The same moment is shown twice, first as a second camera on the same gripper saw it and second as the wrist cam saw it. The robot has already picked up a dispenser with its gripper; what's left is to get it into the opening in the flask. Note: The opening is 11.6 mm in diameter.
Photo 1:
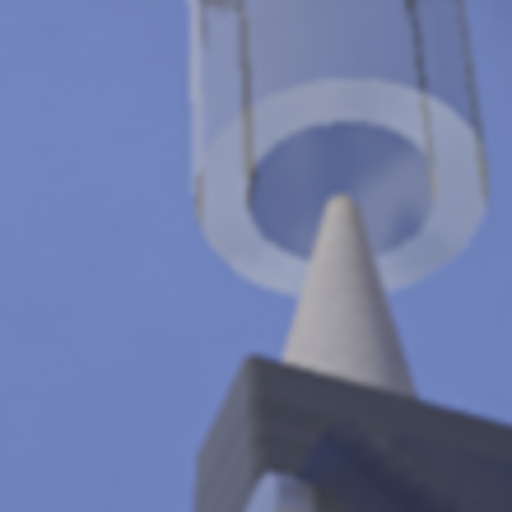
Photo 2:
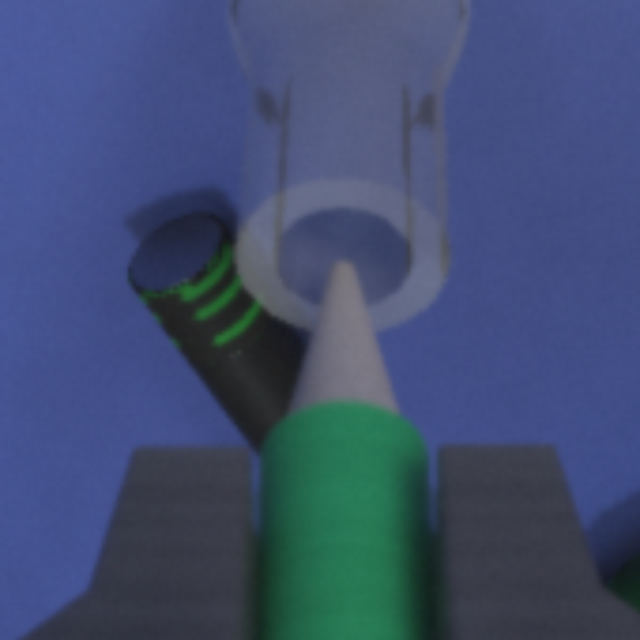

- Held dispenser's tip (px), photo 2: [342, 270]
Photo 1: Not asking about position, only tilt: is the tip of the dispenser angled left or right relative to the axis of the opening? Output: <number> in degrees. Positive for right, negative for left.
3
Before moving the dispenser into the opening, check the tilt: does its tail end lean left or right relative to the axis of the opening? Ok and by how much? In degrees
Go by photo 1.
Left, 3°
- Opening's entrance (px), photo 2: [342, 259]
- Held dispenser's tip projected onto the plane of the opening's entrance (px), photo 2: [342, 259]
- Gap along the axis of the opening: 1.3 mm
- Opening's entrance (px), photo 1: [341, 194]
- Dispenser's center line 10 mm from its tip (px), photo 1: [344, 320]
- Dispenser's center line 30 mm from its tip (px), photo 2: [344, 540]
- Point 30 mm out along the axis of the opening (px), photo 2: [334, 543]
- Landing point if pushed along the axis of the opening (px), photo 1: [342, 194]
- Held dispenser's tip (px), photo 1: [343, 208]
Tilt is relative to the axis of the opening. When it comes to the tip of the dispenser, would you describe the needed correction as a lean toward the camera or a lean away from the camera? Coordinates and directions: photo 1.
Toward
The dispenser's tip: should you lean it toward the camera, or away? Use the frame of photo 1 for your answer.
toward
